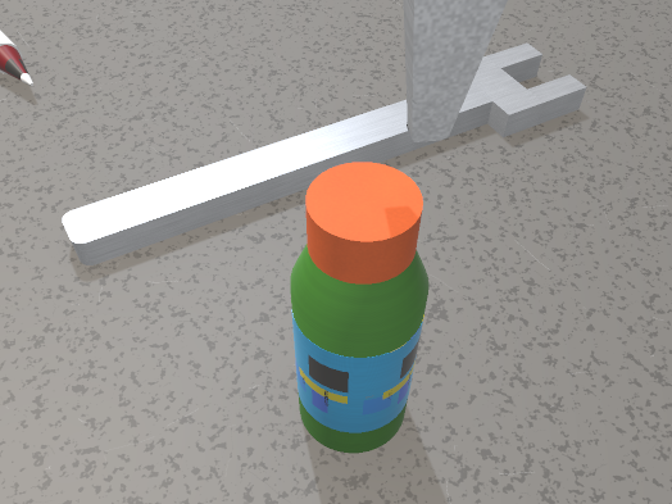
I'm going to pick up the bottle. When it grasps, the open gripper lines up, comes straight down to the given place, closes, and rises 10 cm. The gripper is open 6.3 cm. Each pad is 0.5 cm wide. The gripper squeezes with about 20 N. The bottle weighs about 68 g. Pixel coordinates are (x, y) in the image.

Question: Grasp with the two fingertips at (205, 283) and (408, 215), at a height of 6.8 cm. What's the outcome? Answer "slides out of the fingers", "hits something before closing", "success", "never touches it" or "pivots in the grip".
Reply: slides out of the fingers
